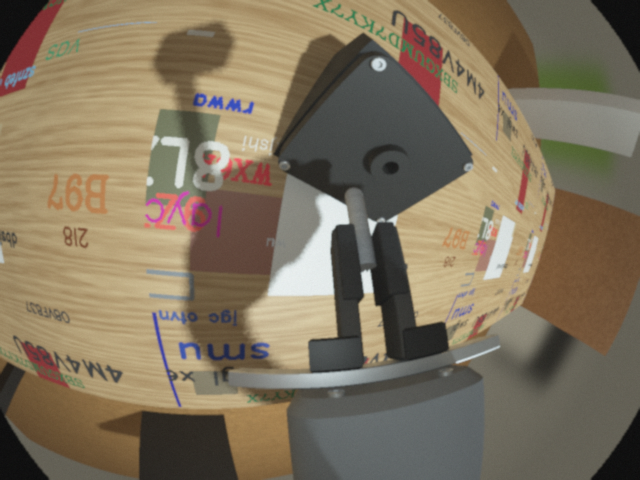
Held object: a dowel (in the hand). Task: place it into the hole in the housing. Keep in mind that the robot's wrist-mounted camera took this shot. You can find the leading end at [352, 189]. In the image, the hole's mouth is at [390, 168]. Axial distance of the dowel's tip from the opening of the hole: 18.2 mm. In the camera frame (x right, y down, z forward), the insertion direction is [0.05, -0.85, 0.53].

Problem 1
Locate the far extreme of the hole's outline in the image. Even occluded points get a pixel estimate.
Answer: [391, 174]
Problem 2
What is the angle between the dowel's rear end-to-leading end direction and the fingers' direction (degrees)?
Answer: 0°
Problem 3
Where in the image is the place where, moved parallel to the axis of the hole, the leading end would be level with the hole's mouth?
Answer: [351, 166]
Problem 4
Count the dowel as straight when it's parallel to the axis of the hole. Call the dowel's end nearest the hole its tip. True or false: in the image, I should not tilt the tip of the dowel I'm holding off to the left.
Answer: True
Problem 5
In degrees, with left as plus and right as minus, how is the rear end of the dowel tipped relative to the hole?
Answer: -5°
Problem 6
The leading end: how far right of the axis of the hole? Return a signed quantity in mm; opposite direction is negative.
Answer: -21.7
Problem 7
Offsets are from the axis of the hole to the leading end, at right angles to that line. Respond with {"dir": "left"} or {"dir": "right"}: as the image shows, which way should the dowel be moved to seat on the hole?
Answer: {"dir": "right"}
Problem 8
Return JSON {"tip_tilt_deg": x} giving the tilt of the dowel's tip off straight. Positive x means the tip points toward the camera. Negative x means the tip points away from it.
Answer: {"tip_tilt_deg": 7}
